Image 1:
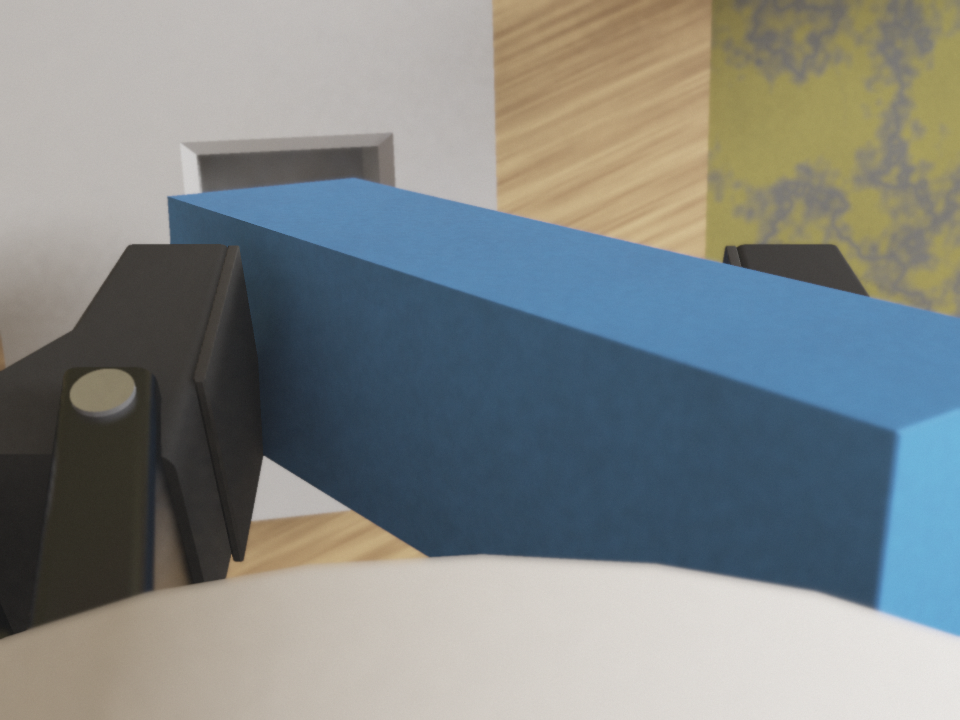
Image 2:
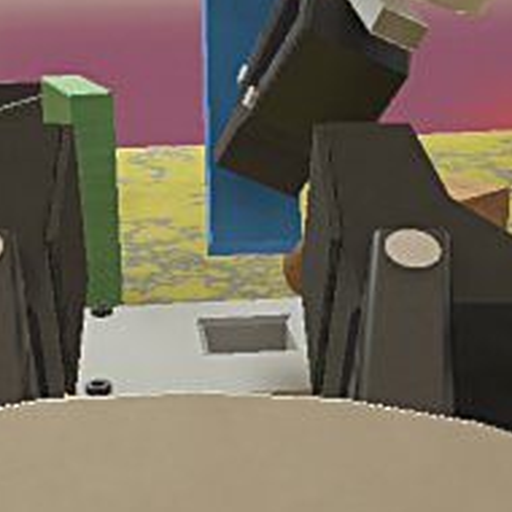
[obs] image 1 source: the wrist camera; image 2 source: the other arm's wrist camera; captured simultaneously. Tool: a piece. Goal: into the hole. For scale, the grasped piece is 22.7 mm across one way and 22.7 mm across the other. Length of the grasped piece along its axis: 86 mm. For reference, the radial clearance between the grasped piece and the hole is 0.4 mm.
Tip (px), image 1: (269, 288)
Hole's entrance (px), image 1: (295, 241)
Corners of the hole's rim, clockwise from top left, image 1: (196, 156), (379, 147), (388, 321), (212, 335)
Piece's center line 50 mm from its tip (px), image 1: (572, 408)
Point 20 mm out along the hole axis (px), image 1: (307, 271)
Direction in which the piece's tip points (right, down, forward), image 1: [-0.62, -0.24, 0.75]
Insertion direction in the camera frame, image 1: [-0.21, -0.27, 0.94]
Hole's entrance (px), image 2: (249, 333)
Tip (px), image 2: (252, 248)
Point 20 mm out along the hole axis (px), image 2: (248, 262)
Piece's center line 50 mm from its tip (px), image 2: (247, 64)
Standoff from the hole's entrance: 25.4 mm
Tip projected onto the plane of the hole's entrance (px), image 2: (253, 339)
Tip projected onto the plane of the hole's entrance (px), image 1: (259, 247)
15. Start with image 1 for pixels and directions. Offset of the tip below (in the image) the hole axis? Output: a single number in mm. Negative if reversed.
0.6
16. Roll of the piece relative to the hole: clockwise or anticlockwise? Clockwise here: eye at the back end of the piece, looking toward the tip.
Clockwise
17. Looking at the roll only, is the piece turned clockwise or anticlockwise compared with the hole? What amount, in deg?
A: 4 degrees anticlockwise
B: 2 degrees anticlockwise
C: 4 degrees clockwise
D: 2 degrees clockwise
D
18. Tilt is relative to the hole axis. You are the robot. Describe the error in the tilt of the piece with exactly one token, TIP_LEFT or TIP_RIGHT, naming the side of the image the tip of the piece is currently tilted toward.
TIP_LEFT
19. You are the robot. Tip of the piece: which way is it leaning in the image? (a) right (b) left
b
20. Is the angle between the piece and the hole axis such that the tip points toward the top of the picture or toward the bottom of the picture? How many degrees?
Up, 1 degree
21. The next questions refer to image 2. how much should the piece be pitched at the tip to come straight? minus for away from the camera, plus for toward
-26°
